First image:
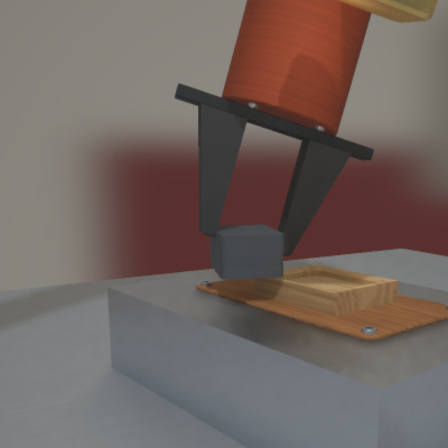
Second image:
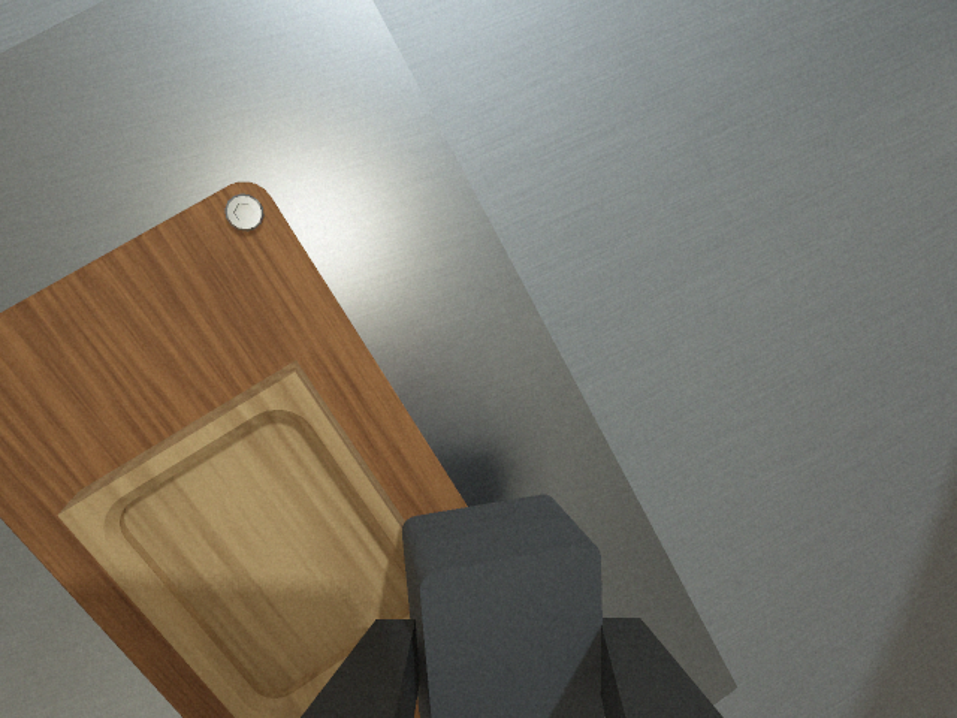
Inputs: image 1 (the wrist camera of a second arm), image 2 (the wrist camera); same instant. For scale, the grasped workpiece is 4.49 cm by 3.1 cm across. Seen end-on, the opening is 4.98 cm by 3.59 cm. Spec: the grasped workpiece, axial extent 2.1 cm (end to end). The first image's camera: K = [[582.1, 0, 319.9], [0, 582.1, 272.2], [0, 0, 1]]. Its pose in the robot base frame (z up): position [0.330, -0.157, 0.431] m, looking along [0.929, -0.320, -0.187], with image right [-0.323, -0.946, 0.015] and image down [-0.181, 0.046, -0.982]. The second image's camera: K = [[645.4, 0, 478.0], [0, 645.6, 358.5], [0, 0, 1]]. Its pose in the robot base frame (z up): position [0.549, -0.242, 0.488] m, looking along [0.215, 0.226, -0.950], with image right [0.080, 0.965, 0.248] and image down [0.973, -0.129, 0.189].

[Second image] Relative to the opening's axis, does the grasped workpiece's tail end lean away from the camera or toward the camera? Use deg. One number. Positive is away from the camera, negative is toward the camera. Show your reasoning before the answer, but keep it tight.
If it were straight, the grasped workpiece would be seen about 35° from end-on
It's seen about 35° from end-on
Its tail end leans 35 - 35 = 0°
Final answer: 0
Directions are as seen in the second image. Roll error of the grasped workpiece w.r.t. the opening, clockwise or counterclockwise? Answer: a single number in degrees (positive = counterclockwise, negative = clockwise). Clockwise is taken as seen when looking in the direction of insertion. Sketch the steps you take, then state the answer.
Across its leading end, its midline runs from x=410, y=624 to x=559, y=593
Matched to the opening, that would run from x=421, y=652 to x=550, y=565
So it's rolled about 26° clockwise
Final answer: -26
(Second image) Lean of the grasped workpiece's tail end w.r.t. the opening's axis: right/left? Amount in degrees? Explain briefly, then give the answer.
Leading end at x=486, y=608
20 mm back along its center line: x=517, y=673
If it were straight, that would be at x=517, y=673
The difference has a component of 0.0 px left
At about 5.77 px/mm, that's 0.0 / 5.77 = 0.0 mm
Its tail end leans asin(0.0 / 20) = 0° that way
Final answer: 0 degrees
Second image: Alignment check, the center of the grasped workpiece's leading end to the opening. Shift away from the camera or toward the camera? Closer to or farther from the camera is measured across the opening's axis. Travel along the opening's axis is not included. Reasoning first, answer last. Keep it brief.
The second image: leading end at x=486, y=608, opening at x=277, y=569
The first image: leading end at x=245, y=270, opening at x=325, y=277
Let g be the gap along the axis, d the offset away from the second image's camera, and s the offset to the right in the second image
s ≈ 37.2 mm
In the second image it looks 7.3 mm out along the axis: 0.47 g + 0.84 d - 0.26 s = 7.3
In the first image it looks 2.9 mm out along the axis: 0.98 g + 0.18 d - 0.08 s = 2.9
Solving: g = 2.5 mm, d = 18.8 mm
Final answer: toward
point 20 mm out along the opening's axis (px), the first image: x=325, y=238
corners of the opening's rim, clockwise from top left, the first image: x=267, y=274, x=317, y=266, x=384, y=280, x=334, y=289
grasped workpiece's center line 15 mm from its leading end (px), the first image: x=245, y=241
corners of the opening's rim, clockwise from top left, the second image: x=103, y=521, x=286, y=409, x=426, y=609, x=268, y=715
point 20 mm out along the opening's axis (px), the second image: x=271, y=632
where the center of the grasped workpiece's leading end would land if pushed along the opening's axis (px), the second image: x=483, y=601
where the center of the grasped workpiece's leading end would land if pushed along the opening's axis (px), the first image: x=245, y=274
